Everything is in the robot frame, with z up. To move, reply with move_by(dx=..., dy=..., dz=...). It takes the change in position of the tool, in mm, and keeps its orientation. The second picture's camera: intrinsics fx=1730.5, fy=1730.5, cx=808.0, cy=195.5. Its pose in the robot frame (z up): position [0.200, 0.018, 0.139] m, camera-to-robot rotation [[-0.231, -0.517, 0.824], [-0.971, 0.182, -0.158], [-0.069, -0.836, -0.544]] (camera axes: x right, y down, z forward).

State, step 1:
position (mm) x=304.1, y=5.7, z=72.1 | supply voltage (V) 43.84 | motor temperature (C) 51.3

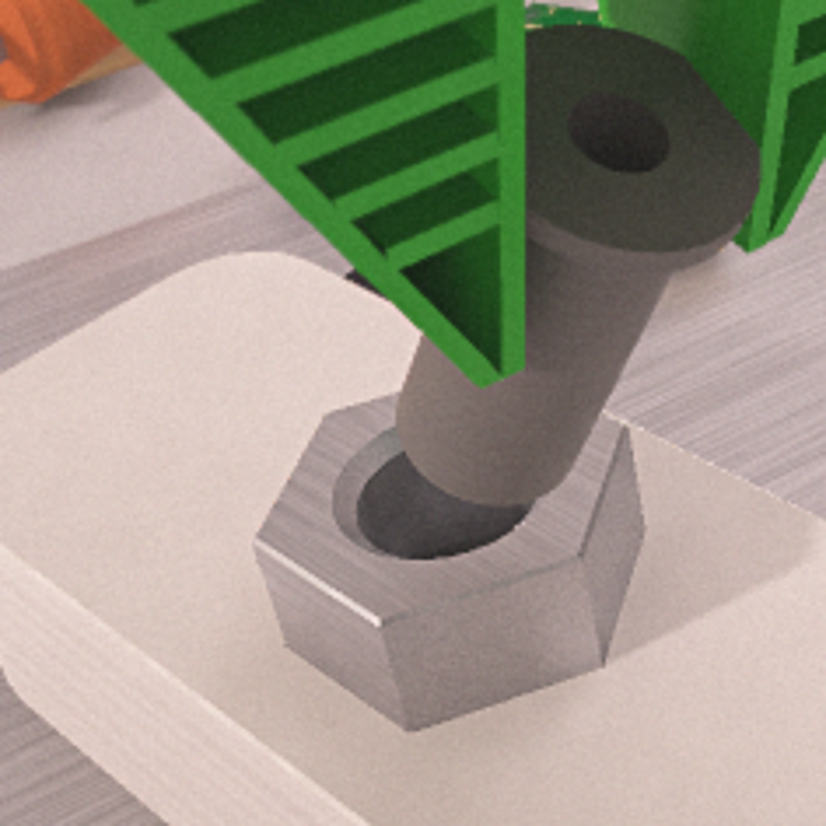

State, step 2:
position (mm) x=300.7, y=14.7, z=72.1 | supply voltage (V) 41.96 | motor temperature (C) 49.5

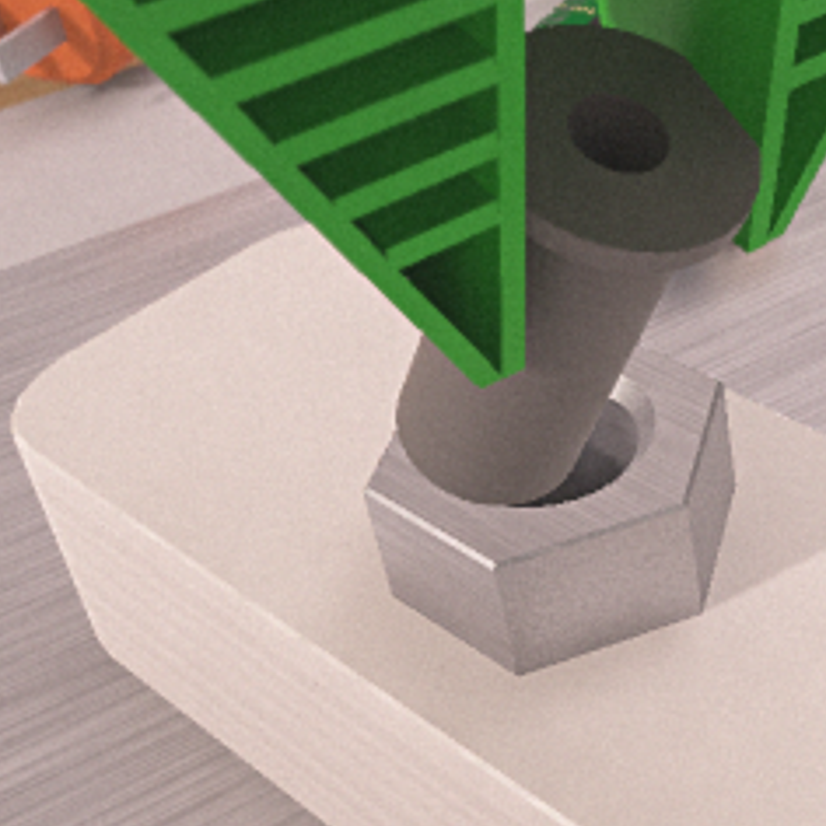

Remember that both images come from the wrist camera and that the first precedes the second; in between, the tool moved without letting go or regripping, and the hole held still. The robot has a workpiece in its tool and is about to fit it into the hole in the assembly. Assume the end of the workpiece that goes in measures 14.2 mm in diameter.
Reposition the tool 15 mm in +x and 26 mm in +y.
move_by(dx=15.0, dy=26.0, dz=0.0)
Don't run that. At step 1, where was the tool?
x=304.1, y=5.7, z=72.1
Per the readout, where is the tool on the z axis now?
72.1 mm
